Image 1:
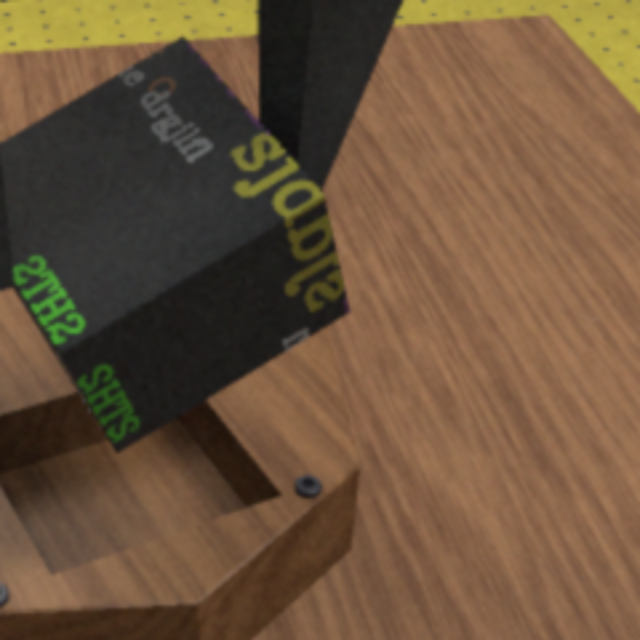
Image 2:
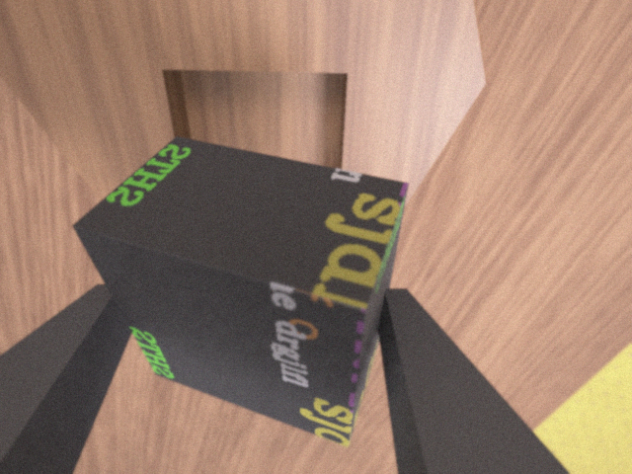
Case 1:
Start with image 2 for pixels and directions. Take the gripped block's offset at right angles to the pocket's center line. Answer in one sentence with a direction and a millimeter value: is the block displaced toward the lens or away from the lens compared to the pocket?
It is displaced 3 mm away from the lens.

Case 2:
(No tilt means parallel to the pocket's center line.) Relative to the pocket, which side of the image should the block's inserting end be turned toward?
Left

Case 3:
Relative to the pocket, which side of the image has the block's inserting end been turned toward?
Right

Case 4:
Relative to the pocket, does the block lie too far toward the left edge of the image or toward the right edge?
It lies too far toward the right edge.

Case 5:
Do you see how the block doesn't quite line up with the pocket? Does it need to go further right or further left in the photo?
It needs to go further left.

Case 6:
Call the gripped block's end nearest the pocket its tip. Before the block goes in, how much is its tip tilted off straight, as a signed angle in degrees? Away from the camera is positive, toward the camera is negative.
-13°

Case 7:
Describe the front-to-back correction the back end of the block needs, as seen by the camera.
Leaning toward the camera

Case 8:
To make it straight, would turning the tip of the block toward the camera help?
No
